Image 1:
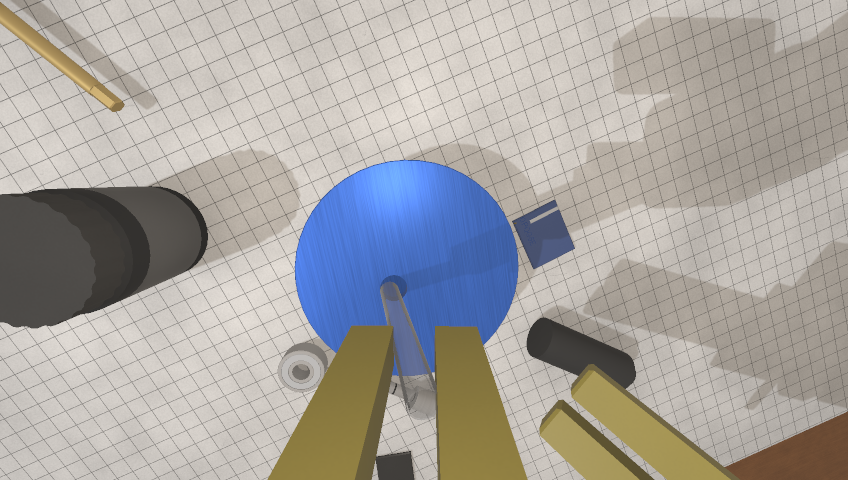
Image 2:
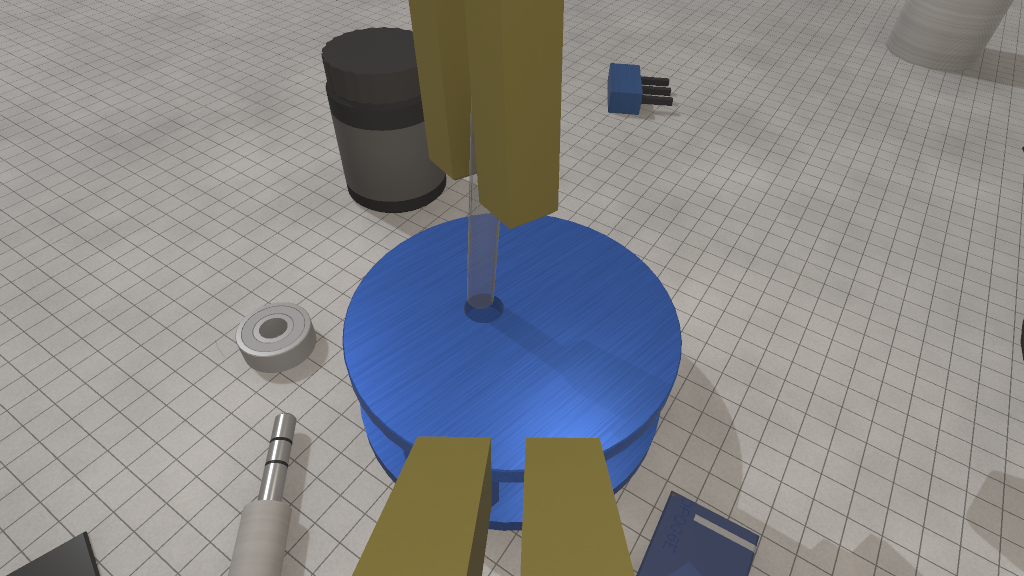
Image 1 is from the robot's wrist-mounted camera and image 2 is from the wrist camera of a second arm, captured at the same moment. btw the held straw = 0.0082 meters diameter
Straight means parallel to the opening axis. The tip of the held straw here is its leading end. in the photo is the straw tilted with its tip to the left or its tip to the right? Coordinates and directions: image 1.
left

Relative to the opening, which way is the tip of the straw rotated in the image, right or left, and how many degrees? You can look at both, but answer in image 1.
Left, 7 degrees

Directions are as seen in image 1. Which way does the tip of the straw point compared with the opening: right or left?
Left

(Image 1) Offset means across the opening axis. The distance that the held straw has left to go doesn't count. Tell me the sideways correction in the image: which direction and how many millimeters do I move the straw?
Right, 1.9 mm

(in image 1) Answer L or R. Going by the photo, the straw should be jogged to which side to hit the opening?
R
